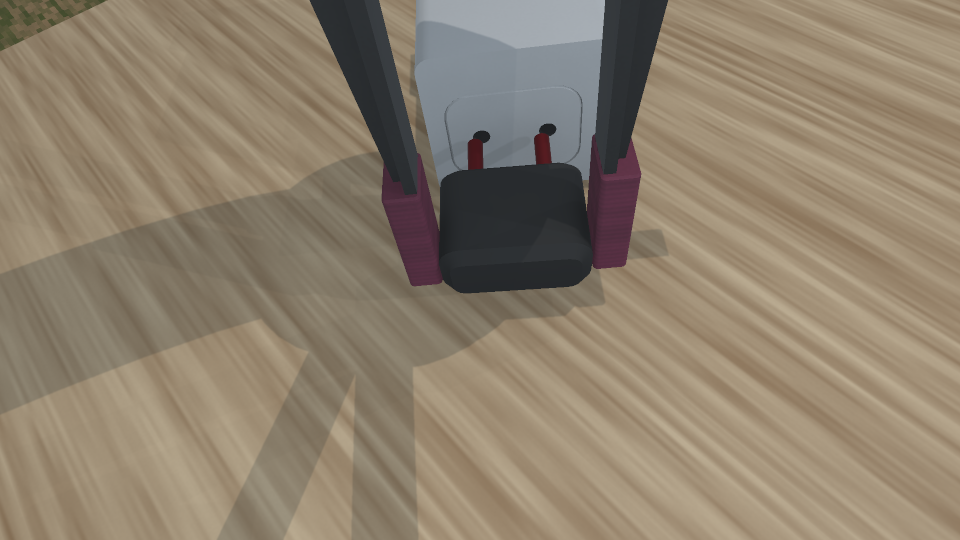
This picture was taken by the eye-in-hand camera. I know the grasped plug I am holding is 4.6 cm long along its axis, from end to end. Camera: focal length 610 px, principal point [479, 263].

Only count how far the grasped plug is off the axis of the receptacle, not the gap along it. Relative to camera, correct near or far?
Near
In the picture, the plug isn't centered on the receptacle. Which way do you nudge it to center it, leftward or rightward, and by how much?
Rightward, 2.0 mm
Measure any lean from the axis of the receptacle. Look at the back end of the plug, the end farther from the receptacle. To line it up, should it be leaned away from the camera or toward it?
Toward it
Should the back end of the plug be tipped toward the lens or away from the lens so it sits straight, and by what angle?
Toward the lens, 3°
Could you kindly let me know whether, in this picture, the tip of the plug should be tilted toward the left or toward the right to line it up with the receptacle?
The tip should be tilted toward the left.
